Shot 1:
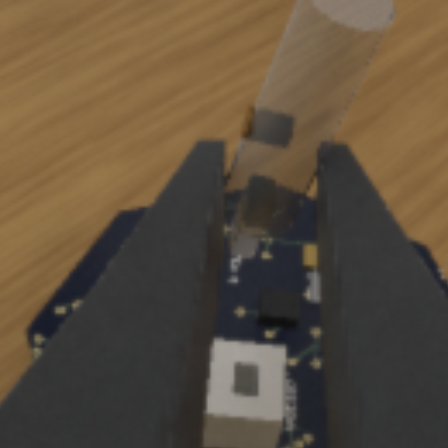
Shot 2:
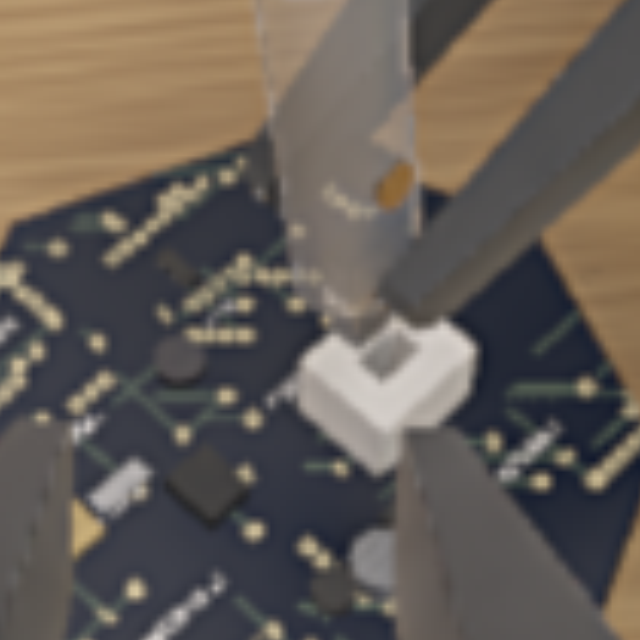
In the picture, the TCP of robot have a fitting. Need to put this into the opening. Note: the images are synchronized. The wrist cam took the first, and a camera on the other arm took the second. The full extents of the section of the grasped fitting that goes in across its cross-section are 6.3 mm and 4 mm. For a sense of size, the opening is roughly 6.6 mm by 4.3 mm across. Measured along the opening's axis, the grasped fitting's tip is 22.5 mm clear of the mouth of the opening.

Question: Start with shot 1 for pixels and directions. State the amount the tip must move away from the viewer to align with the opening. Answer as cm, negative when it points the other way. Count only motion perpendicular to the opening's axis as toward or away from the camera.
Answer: -0.98
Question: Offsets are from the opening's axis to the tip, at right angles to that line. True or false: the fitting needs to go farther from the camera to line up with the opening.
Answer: False
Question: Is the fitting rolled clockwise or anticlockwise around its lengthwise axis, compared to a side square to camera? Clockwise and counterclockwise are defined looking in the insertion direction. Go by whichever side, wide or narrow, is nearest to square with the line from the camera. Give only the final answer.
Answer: anticlockwise
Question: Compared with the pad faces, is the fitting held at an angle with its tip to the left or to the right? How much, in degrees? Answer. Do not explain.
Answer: left, 16 deg
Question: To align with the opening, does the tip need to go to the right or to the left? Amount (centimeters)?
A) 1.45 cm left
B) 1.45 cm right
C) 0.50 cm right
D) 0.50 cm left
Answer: C
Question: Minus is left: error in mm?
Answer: -5.0 mm
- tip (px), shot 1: (239, 245)
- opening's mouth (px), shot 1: (246, 379)
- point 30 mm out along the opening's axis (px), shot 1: (268, 267)
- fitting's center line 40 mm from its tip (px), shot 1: (322, 59)
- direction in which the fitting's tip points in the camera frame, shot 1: [-0.30, 0.66, 0.69]
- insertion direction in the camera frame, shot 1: [-0.13, 0.70, 0.70]
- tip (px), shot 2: (364, 330)
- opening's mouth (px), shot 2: (389, 354)
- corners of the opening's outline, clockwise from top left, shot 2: (355, 360), (395, 325), (422, 348), (382, 384)
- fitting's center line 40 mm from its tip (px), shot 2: (334, 42)
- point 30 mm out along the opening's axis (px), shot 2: (407, 205)
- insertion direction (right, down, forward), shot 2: [0.00, 0.44, 0.90]
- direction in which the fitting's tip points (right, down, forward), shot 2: [0.12, 0.55, 0.83]
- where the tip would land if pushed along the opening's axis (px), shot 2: (353, 433)
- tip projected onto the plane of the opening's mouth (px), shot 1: (225, 328)
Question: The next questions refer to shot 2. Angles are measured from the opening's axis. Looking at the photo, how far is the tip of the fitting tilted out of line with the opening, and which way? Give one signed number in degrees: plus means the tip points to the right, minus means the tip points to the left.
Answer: 7°
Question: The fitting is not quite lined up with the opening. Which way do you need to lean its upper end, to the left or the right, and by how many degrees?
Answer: To the right, 7°
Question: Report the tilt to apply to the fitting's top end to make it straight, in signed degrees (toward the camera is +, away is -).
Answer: +7°
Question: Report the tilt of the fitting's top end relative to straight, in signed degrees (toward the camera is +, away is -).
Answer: -7°
